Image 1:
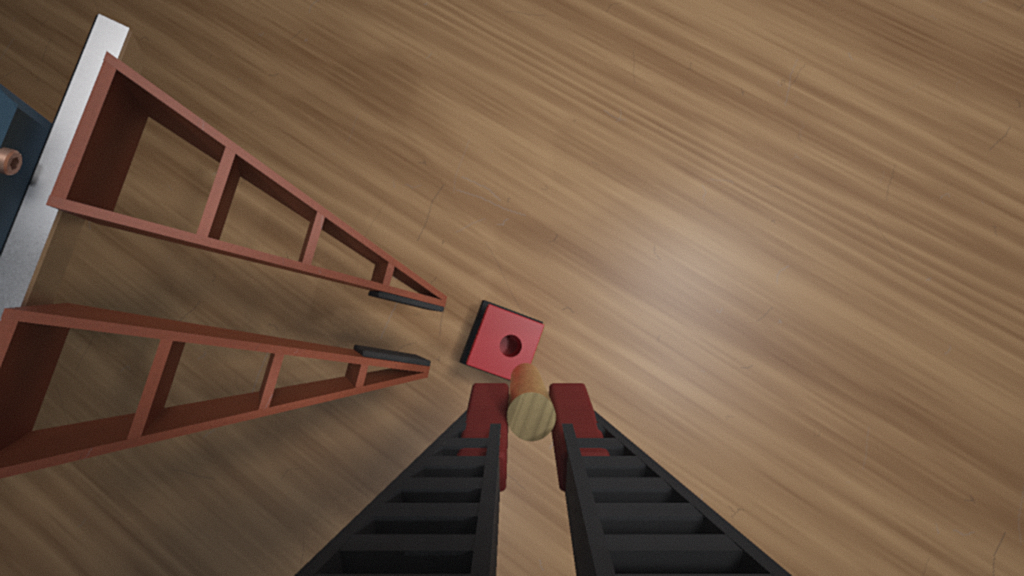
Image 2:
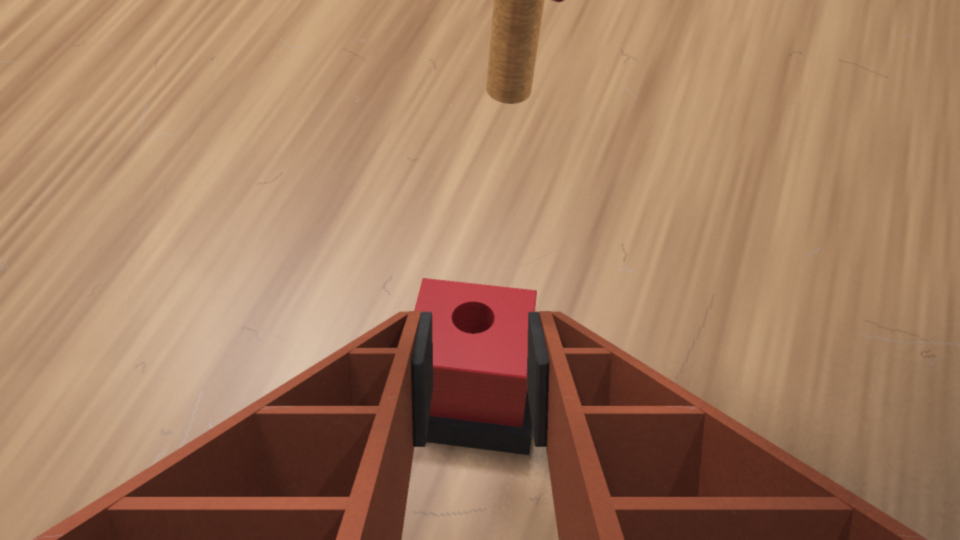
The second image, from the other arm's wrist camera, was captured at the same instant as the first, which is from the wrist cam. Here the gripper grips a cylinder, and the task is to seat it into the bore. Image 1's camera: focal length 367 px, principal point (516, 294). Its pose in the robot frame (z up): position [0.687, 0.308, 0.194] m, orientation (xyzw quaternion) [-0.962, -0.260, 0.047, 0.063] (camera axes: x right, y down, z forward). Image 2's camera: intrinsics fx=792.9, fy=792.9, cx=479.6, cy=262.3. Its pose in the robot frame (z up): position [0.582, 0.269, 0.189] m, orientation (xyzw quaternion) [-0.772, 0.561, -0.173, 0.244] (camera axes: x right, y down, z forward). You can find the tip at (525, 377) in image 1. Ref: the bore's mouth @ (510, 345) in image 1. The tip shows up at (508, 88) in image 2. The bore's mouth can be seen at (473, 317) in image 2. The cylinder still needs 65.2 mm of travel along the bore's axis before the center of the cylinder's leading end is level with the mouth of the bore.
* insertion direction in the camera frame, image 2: [-0.02, 0.71, 0.70]
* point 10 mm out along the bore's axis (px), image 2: (473, 289)
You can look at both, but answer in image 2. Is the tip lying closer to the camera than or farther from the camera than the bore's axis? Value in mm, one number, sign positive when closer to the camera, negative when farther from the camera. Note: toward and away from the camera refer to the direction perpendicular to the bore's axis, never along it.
1.3
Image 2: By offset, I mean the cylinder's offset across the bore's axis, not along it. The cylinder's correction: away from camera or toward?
Away from the camera.
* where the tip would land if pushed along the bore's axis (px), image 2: (496, 322)
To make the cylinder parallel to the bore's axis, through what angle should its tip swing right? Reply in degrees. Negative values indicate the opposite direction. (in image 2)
3
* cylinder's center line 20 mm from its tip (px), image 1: (527, 392)
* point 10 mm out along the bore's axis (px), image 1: (513, 347)
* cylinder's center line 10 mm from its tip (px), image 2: (513, 43)
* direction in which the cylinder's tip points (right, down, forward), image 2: [-0.07, 0.63, 0.77]
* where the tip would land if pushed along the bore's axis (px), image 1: (505, 357)
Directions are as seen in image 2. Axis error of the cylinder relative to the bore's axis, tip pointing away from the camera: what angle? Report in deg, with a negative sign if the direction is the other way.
6
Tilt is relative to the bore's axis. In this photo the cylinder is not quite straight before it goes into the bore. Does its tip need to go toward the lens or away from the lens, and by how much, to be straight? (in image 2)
Toward the lens, 6°
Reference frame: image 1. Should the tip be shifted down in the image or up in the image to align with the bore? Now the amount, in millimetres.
5.2 mm up
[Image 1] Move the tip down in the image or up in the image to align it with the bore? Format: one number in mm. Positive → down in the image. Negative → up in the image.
-5.2
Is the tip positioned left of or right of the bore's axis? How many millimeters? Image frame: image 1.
2.7 mm left
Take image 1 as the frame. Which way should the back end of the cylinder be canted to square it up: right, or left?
It should be canted right.
